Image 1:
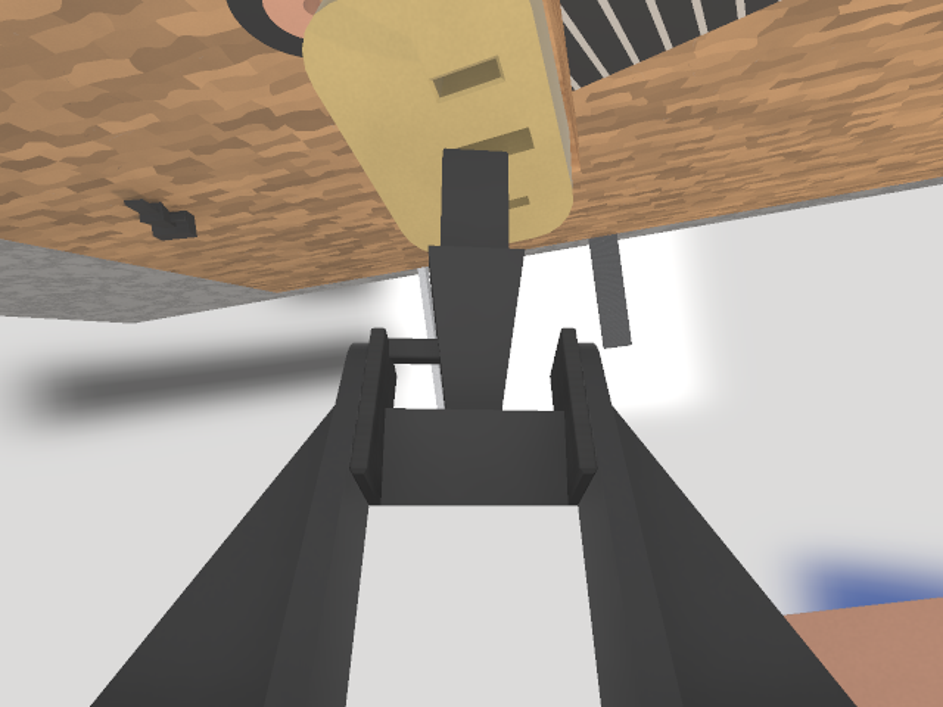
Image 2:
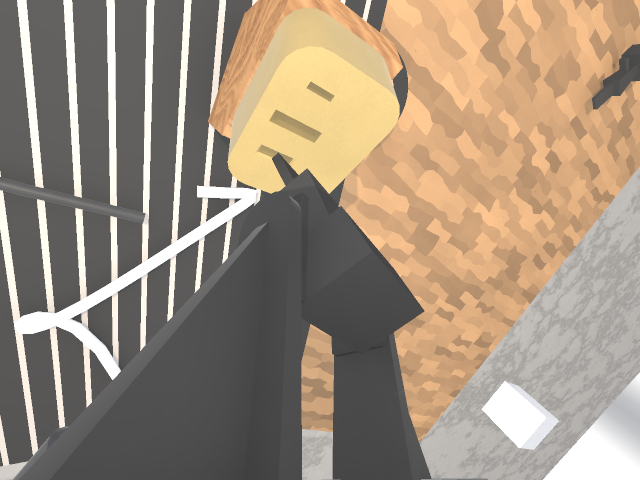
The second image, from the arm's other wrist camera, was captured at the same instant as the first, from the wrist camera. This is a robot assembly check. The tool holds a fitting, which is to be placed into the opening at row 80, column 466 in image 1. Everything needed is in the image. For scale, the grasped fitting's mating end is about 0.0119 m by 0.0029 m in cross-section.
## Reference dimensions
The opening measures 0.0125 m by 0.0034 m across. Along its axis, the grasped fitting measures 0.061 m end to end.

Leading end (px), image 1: (475, 154)
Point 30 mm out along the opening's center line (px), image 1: (449, 182)
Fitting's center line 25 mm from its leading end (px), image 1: (473, 283)
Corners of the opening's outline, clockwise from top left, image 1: (432, 82), (495, 60), (501, 79), (439, 99)
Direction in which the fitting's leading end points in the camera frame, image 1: [0.01, -0.98, 0.20]
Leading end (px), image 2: (286, 167)
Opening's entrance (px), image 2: (275, 156)
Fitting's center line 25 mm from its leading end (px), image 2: (309, 209)
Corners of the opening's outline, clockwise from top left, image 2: (262, 146), (293, 159), (288, 165), (257, 152)
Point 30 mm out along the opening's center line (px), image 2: (275, 223)
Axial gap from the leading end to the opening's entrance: 12.2 mm
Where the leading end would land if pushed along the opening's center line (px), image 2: (285, 142)
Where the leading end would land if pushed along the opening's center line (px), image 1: (479, 117)
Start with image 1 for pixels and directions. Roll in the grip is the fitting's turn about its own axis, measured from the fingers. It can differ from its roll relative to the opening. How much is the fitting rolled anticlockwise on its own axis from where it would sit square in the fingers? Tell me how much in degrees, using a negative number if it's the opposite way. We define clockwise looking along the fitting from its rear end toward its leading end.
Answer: -4
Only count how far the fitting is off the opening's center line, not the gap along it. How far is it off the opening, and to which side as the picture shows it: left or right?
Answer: 3.5 mm to the right
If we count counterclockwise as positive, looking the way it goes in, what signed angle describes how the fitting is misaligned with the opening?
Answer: -25°
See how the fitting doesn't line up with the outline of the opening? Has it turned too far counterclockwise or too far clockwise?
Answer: clockwise
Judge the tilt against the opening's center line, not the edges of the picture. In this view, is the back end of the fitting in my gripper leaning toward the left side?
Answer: No
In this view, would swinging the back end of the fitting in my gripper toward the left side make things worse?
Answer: No
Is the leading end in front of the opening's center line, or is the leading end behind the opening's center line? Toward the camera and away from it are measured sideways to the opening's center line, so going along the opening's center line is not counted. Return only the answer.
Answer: Behind
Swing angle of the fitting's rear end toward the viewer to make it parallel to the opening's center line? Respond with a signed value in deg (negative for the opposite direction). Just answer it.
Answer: +21
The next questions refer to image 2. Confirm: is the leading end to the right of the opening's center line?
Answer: Yes
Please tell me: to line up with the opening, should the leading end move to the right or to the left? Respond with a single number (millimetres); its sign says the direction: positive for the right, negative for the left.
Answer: -3.5
